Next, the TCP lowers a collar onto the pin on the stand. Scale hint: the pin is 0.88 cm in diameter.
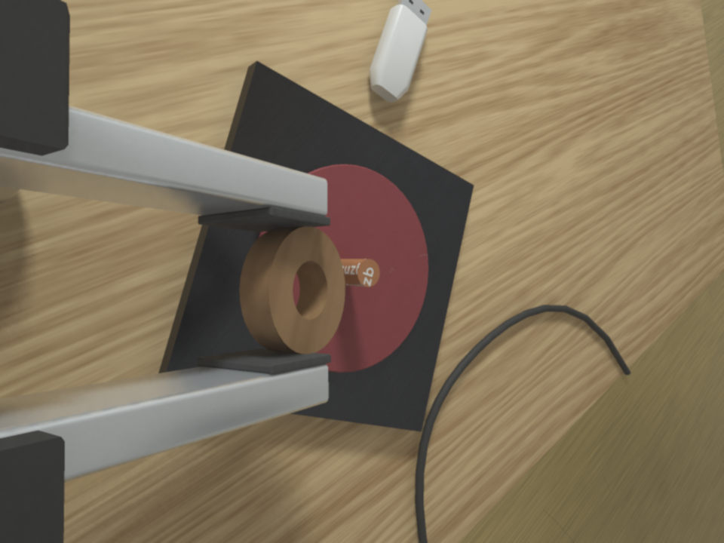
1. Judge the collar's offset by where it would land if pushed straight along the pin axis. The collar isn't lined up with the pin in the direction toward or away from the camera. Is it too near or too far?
Too near
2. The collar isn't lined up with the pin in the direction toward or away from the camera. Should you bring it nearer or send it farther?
Farther
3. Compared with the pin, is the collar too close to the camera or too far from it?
Too close
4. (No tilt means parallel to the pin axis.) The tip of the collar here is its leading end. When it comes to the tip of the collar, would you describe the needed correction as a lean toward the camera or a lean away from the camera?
Away
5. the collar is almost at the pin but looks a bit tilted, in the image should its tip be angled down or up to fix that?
its tip should be angled up.
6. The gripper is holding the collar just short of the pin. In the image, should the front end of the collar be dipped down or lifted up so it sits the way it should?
up
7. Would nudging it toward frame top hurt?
No
